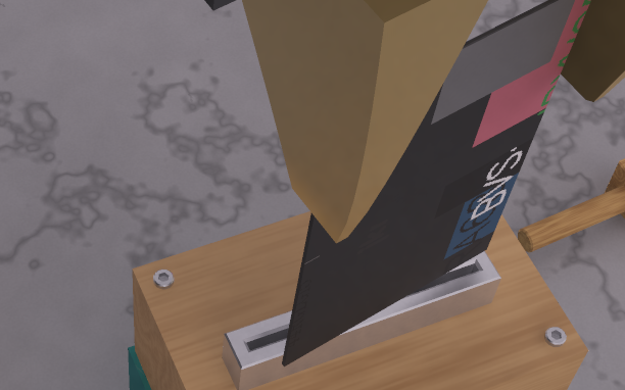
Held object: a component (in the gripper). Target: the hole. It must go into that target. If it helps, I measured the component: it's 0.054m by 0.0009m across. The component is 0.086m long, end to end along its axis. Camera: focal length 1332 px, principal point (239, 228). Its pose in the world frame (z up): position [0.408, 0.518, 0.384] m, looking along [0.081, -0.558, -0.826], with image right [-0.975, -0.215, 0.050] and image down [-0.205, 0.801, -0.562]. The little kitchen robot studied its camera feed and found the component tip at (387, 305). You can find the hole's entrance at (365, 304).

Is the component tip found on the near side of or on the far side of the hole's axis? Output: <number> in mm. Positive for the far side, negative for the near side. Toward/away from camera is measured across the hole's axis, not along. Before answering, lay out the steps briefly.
Lower end at (387, 305), hole at (365, 304)
Gap along the axis ≈ 4.2 mm
Pushed straight in, it lands at (384, 315)
Its miss has a component of 5.9 px to the near side
Scale that way ≈ 3.95 px/mm
Offset = 5.9 / 3.95 = 1.5 mm
=> -1.5

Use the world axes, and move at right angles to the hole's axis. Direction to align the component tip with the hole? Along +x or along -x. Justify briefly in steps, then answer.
Move right ≈ -4.5 mm, along [-1.00, 0.06, 0.00]
Move to the far side ≈ 1.5 mm, along [-0.06, -1.00, 0.00]
x: -4.5 × -1.0 + 1.5 × -0.06 = 4.4 mm
=> +x

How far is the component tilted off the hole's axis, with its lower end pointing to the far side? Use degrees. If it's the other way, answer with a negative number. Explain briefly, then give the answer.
If it were straight, the component would be seen about 32° from end-on
It's seen about 31° from end-on
Its top leans 32 - 31 = 1° to the near side, so its lower end points to the far side
=> 1

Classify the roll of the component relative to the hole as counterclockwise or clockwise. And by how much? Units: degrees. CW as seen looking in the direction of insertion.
counterclockwise, 11°

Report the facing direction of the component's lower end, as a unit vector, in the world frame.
[0.02, -0.03, -1.00]

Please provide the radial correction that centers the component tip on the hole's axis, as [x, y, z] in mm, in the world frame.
[4.4, -1.8, 0.0]

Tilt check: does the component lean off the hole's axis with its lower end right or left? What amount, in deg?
left, 1°

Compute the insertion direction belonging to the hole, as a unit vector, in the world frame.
[0.00, 0.00, -1.00]

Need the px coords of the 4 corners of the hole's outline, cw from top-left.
(247, 340), (473, 262), (478, 269), (251, 348)

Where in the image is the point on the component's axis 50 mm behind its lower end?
(430, 171)

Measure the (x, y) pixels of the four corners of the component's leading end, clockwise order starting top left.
(287, 360), (479, 250), (481, 253), (289, 364)

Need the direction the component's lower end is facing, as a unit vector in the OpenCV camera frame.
[-0.06, 0.53, 0.84]

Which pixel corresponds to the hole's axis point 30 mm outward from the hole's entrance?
(385, 225)

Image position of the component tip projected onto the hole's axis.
(368, 294)
